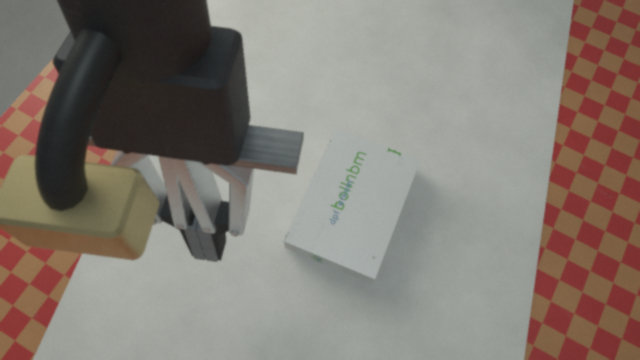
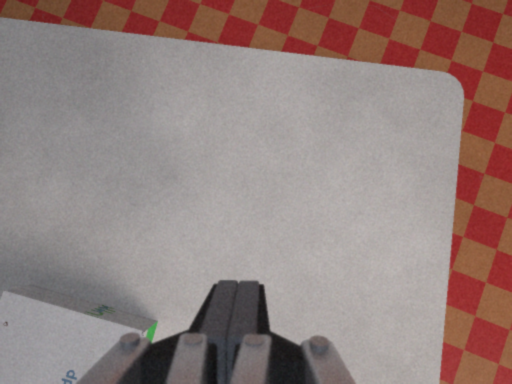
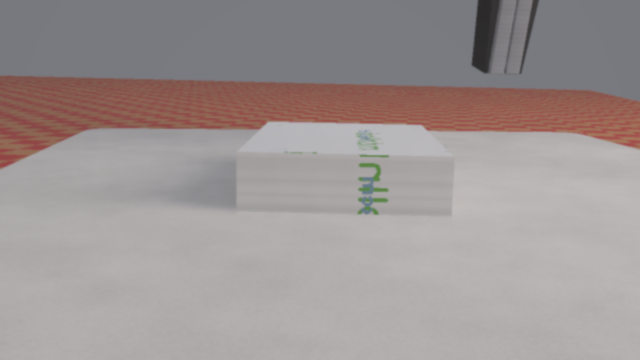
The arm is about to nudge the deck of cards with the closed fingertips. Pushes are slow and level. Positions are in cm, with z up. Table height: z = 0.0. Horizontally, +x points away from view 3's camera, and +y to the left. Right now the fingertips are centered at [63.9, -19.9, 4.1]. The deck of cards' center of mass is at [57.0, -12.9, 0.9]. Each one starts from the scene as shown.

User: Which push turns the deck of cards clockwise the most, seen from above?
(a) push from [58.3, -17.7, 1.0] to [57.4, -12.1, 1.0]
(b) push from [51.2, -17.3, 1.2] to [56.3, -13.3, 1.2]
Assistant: (b)

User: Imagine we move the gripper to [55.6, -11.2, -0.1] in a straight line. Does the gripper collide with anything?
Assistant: Yes

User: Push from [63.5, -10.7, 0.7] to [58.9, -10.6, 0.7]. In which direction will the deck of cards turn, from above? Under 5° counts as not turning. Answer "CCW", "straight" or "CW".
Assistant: CCW

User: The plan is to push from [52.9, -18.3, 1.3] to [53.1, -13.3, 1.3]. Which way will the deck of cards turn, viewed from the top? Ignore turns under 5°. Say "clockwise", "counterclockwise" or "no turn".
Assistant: clockwise

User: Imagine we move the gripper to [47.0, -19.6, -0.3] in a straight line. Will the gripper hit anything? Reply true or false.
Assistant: true

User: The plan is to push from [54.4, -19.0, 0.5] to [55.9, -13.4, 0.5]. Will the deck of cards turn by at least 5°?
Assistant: Yes.
